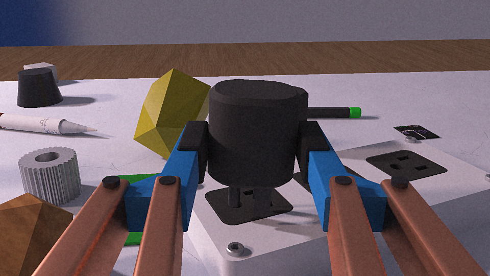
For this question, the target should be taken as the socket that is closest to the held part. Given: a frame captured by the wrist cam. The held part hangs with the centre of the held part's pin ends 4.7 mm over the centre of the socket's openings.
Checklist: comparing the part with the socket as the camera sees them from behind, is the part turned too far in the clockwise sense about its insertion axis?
Yes
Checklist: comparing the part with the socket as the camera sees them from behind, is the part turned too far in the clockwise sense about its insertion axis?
Yes
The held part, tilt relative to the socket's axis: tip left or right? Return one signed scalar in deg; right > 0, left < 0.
-3
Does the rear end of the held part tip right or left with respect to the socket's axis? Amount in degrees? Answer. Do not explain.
3° right
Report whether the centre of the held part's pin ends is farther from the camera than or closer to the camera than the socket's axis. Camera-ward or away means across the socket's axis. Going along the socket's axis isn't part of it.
closer
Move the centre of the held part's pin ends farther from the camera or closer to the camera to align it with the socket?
farther
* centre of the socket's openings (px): (248, 200)
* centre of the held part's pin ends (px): (248, 206)
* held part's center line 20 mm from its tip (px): (251, 161)
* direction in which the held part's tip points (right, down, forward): [-0.05, 0.92, 0.38]
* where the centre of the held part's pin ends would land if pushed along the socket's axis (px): (248, 215)
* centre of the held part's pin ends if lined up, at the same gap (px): (248, 191)
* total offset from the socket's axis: 11.9 mm
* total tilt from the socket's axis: 3°
